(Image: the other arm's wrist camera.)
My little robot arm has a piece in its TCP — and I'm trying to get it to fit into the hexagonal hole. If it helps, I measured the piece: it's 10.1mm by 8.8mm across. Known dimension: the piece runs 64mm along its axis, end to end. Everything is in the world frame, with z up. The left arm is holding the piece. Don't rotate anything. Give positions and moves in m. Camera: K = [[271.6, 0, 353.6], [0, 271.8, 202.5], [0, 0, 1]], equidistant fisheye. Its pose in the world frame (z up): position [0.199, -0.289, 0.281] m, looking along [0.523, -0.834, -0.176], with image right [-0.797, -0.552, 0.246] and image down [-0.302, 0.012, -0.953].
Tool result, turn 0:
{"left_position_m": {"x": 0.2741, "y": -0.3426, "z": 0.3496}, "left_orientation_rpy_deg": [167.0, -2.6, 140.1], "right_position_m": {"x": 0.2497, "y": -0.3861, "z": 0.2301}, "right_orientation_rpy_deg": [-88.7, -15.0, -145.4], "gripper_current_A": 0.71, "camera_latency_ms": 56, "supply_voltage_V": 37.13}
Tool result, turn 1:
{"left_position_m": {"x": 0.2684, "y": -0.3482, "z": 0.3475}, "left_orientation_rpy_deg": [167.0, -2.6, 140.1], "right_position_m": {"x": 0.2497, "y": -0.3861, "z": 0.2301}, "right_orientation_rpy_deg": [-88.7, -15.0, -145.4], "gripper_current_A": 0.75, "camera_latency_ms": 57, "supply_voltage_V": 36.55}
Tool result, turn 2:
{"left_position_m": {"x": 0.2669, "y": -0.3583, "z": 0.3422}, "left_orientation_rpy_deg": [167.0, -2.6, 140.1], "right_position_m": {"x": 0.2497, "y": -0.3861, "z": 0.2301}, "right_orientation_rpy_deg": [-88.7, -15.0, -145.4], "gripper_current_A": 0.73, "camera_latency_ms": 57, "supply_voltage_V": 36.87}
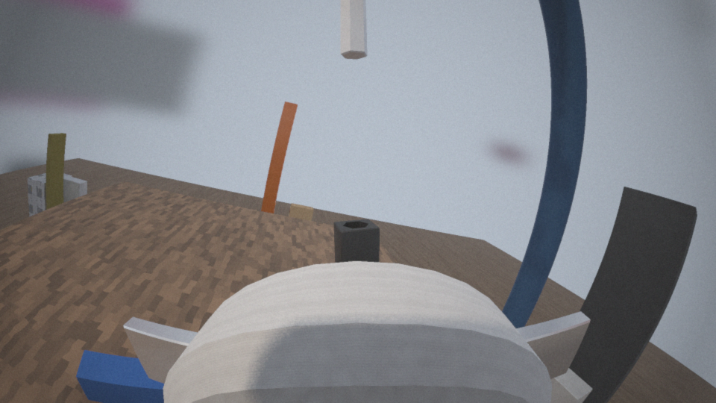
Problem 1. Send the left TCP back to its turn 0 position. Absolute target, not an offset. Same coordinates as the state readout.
{"x": 0.2741, "y": -0.3426, "z": 0.3496}
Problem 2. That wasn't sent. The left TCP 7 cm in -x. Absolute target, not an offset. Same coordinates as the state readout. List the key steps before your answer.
Now at {"x": 0.2669, "y": -0.3583, "z": 0.3422}
Move by {"x": -0.0700, "y": 0.0000, "z": 0.0000}
x: 0.2669 - 0.0700 = 0.1969
y: -0.3583 + 0.0000 = -0.3583
z: 0.3422 + 0.0000 = 0.3422
Final answer: {"x": 0.1969, "y": -0.3583, "z": 0.3422}
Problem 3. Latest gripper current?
0.73 A
